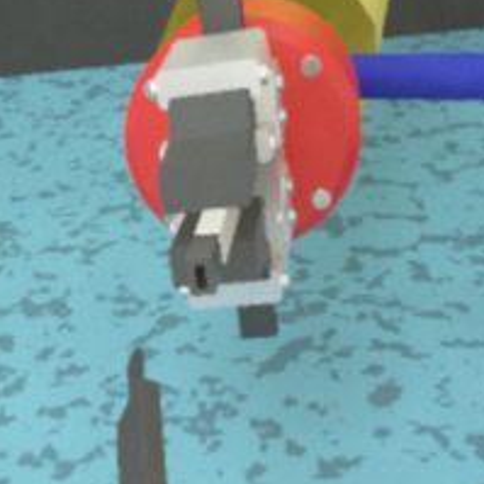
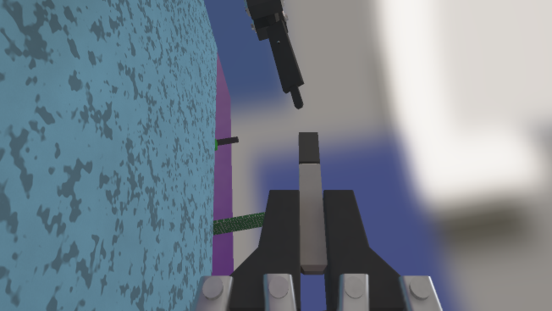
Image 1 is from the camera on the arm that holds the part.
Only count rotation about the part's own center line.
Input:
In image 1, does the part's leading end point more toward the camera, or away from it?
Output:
Away
